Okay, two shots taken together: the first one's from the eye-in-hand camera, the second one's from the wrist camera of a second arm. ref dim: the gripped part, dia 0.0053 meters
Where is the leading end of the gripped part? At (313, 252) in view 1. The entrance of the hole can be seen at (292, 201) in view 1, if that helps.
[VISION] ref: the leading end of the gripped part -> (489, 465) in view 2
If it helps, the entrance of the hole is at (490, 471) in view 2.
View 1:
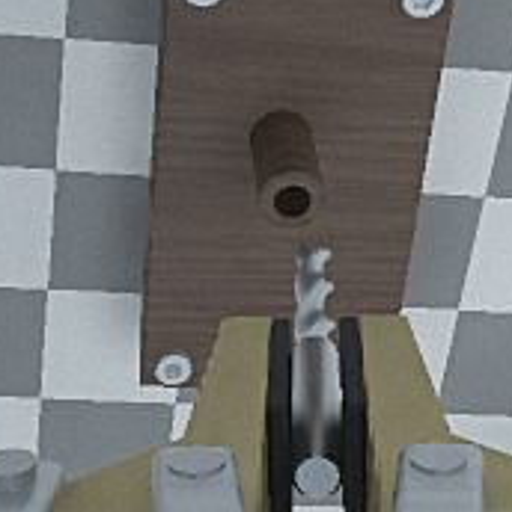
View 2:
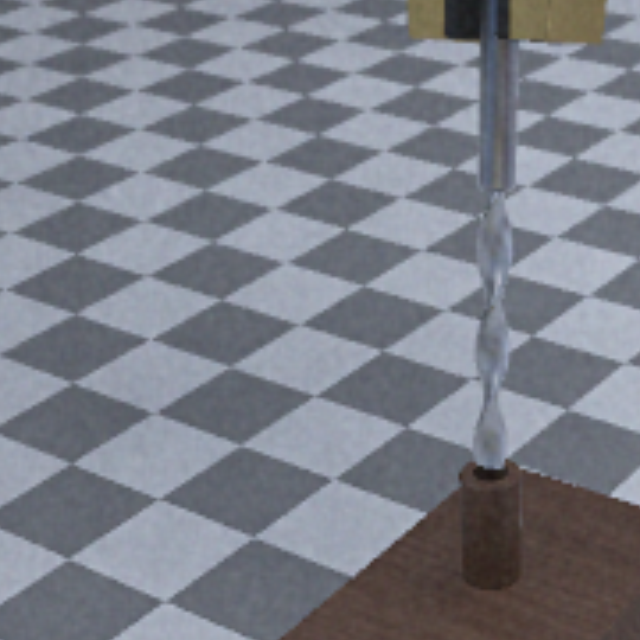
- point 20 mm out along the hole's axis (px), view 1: (306, 282)
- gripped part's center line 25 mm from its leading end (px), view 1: (314, 316)
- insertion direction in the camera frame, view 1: [-0.09, -0.46, 0.88]
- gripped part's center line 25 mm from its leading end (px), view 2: (493, 286)
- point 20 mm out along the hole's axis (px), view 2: (490, 348)
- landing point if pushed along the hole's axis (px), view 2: (489, 493)
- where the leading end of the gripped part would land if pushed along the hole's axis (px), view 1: (310, 233)
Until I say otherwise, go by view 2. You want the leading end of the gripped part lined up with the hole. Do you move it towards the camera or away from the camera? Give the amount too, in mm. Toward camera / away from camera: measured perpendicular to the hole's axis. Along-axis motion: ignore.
6 mm away
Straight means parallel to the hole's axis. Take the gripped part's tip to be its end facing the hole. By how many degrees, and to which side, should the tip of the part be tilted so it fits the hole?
2° to the right
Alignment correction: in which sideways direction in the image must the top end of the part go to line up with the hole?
Left
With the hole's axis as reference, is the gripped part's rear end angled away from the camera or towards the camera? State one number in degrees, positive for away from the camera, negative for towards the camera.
17
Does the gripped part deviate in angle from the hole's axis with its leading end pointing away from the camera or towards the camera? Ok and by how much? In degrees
17 deg towards
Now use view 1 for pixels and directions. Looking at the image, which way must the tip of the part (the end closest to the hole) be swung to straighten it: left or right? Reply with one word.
left
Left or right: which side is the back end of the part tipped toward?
Left
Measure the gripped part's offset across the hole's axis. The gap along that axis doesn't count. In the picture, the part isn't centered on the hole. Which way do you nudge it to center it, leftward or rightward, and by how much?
Leftward, 2 mm
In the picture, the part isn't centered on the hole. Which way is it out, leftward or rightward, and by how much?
Rightward, 2 mm
